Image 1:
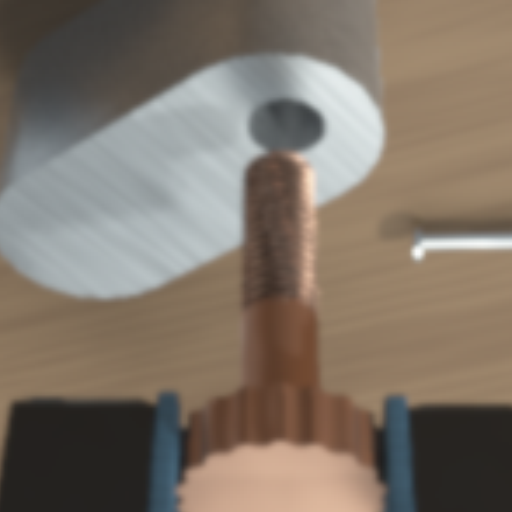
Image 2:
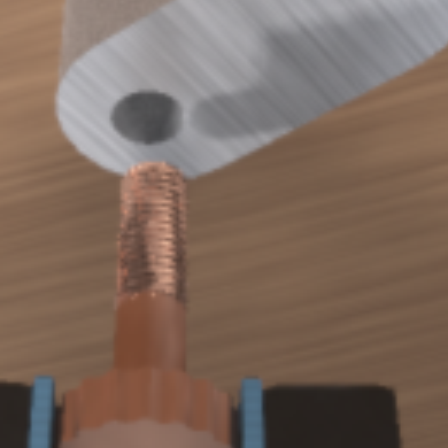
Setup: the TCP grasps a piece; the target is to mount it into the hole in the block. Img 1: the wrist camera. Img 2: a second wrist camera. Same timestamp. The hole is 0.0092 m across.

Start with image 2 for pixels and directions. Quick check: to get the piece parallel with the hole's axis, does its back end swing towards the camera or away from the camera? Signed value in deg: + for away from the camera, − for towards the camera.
1
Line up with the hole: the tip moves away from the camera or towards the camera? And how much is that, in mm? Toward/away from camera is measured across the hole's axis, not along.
towards, 1.9 mm
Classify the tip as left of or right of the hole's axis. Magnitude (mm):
right, 0.9 mm
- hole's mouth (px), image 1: (286, 127)
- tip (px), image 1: (278, 173)
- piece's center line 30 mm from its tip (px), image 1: (280, 407)
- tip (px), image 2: (155, 182)
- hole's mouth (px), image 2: (148, 118)
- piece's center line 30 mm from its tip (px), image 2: (148, 391)
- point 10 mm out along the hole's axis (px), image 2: (147, 177)
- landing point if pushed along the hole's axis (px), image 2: (155, 129)
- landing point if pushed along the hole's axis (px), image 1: (278, 115)
